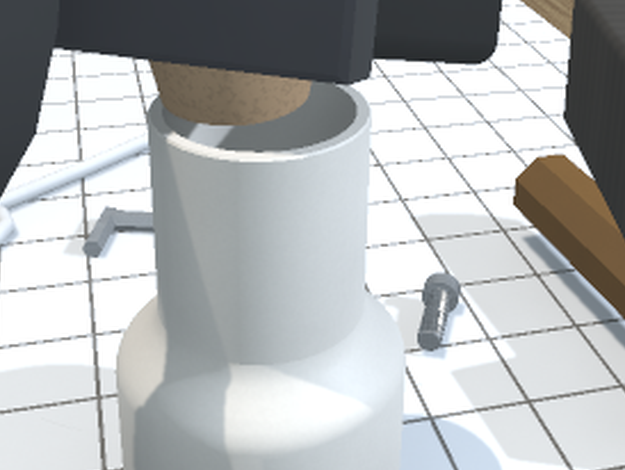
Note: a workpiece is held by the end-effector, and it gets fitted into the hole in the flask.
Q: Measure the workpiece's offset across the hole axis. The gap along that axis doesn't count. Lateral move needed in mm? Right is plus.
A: 4.2 mm
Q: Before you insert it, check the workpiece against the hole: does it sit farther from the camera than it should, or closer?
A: Farther
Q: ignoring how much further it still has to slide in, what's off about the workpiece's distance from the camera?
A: it's too far
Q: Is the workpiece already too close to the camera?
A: No
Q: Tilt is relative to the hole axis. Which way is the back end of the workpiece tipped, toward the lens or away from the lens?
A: Toward the lens
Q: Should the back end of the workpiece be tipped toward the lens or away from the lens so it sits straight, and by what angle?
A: Away from the lens, 2°
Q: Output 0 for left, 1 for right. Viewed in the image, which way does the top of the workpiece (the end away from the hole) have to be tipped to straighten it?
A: 1
